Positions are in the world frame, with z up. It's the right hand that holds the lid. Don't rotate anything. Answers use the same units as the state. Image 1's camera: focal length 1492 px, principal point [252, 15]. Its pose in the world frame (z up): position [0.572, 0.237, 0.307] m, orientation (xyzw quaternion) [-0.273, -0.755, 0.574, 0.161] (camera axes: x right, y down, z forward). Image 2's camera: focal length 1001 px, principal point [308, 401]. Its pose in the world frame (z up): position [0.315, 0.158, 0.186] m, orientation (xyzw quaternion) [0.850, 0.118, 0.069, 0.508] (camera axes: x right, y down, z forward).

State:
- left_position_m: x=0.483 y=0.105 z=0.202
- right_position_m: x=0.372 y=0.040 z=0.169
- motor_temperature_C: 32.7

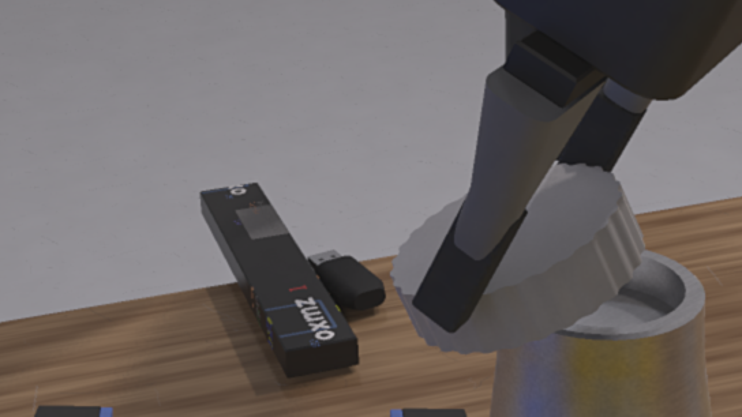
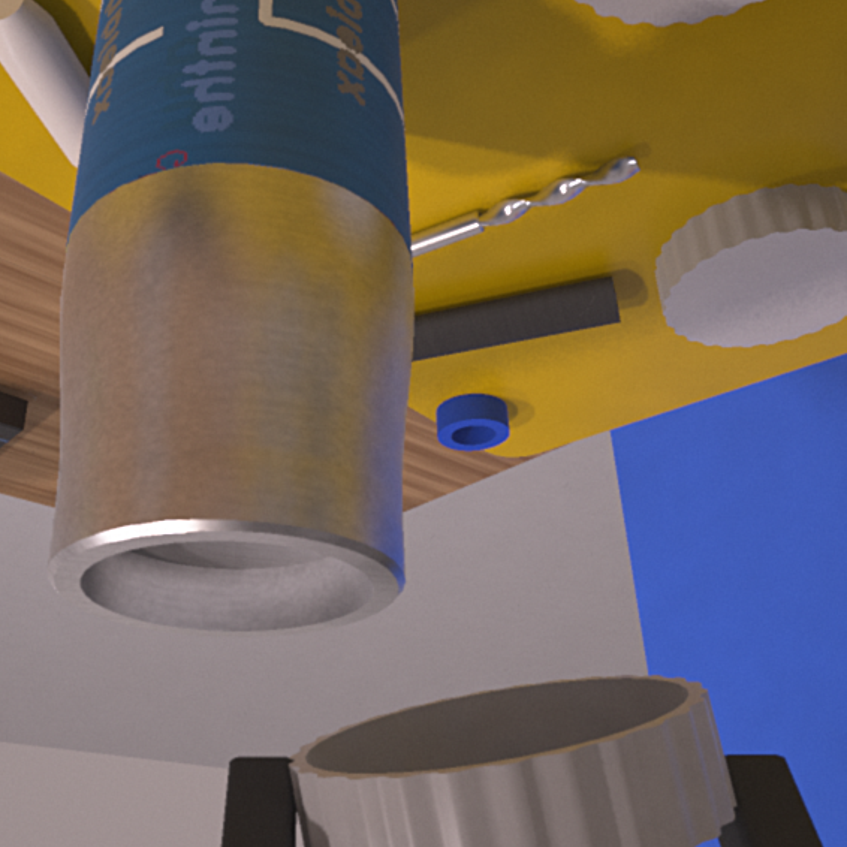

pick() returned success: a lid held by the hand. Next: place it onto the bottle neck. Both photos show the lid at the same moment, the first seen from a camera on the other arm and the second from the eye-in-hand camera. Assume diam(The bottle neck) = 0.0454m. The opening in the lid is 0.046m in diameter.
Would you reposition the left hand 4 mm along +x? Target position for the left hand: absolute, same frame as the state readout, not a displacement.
x=0.487 y=0.105 z=0.202
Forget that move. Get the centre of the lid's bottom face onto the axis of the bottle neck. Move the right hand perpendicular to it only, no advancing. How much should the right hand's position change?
x=-0.031 y=-0.008 z=0.000
